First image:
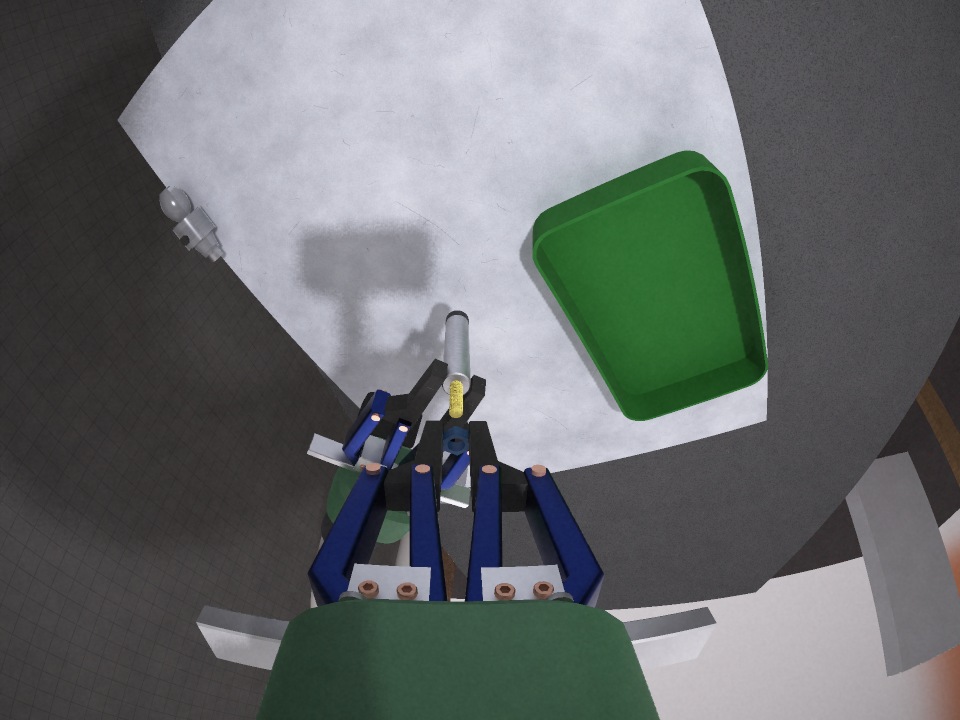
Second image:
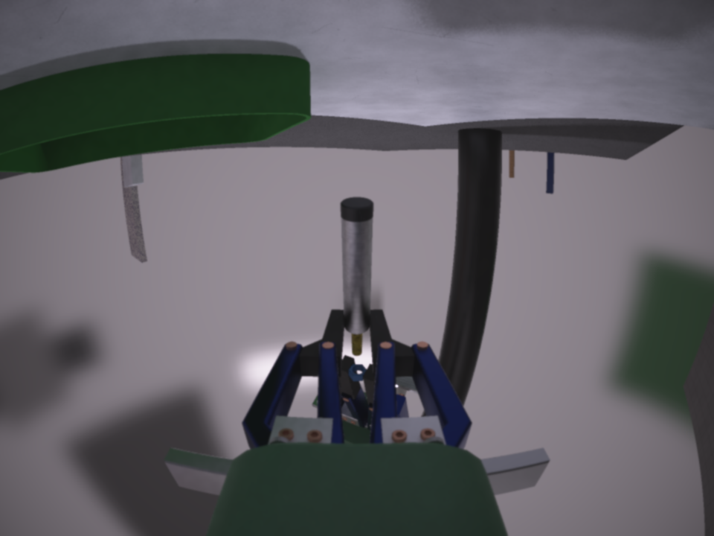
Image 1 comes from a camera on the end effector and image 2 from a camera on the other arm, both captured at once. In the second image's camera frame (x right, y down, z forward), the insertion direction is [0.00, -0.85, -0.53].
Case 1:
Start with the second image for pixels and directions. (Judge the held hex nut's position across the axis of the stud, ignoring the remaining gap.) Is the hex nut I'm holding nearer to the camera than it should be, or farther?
It's farther than it should be.
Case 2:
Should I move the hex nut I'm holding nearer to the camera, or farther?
I should move it nearer.
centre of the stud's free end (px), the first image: (456, 412)
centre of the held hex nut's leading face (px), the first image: (456, 436)
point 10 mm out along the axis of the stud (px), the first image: (455, 428)
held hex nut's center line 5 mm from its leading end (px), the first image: (456, 444)
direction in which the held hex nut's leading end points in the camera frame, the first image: [-0.04, -0.52, 0.85]
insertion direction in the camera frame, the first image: [-0.04, -0.52, 0.85]
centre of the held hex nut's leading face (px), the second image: (357, 369)
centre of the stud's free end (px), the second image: (356, 352)
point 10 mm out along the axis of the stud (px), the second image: (356, 364)
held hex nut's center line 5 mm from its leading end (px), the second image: (357, 374)
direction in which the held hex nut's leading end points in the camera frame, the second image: [0.00, -0.85, -0.53]
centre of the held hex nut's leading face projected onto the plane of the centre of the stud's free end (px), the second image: (357, 350)
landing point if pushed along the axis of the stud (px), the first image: (456, 409)
